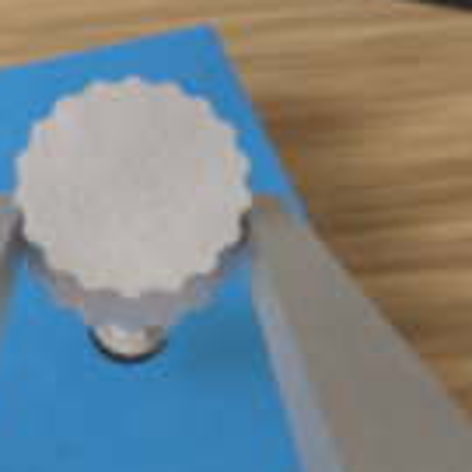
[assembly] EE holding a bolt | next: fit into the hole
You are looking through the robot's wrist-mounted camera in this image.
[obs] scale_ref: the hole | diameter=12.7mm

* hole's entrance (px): (129, 326)
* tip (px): (132, 316)
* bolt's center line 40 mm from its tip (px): (132, 196)
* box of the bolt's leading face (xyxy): [94, 278, 170, 354]
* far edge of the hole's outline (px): (129, 290)
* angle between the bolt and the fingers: 40 degrees
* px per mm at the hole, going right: 6.4
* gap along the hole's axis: 9.2 mm
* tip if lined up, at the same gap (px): (128, 294)
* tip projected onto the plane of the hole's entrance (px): (132, 348)

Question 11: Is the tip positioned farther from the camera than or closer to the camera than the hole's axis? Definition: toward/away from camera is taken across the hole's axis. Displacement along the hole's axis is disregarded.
closer

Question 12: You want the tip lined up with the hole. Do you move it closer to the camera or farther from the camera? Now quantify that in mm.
farther, 3.6 mm

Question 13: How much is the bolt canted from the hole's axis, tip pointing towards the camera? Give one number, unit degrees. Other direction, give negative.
-10

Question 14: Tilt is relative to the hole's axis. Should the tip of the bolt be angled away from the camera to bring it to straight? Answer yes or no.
no

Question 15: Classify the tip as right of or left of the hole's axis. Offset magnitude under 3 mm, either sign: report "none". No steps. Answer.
none

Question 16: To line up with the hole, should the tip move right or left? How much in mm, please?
left, 0.5 mm
